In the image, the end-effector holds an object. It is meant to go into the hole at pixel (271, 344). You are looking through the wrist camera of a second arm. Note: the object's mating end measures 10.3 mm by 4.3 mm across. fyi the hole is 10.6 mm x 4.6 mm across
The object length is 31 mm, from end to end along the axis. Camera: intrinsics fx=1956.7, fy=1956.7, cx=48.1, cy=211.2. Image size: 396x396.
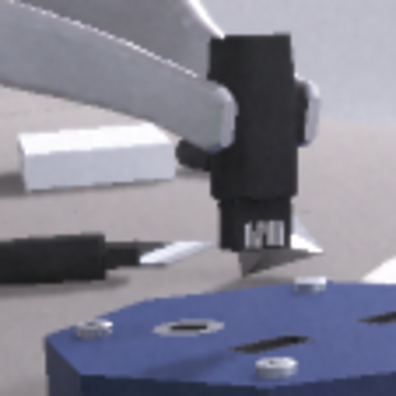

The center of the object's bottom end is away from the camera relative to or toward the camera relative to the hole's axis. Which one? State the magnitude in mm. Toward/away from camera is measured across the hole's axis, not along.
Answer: Hard to tell from this view: probably between 6 mm away and 17 mm away. I'd look again from closer, or from another side.
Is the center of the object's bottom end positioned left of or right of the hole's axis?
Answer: Left
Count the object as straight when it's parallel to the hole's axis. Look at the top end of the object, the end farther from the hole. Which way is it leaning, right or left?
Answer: Right
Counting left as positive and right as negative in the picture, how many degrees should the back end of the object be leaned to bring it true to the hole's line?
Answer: 2°
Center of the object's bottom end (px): [256, 248]
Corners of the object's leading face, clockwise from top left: [218, 250], [276, 245], [293, 246], [235, 252]
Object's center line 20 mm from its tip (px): [252, 112]
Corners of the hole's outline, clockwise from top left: [231, 348], [289, 335], [310, 339], [252, 352]
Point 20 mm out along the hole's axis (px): [262, 204]
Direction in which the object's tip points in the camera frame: [0.04, 1.00, 0.07]
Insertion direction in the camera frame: [0.08, 0.99, 0.13]
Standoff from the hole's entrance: 12 mm
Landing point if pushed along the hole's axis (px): [261, 328]
